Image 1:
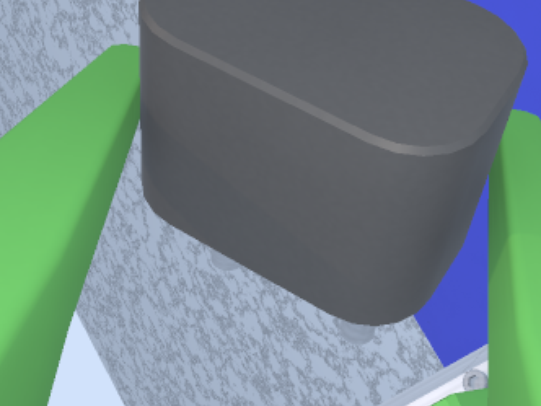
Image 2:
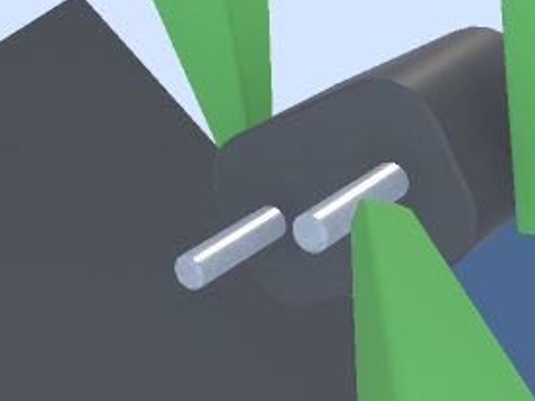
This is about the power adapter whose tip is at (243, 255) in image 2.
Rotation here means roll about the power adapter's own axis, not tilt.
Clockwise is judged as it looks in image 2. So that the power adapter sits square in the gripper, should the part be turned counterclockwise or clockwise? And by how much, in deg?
24.0° clockwise

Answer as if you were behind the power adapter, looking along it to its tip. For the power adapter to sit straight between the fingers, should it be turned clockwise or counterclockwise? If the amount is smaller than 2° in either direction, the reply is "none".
counterclockwise

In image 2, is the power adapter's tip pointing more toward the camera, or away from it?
toward
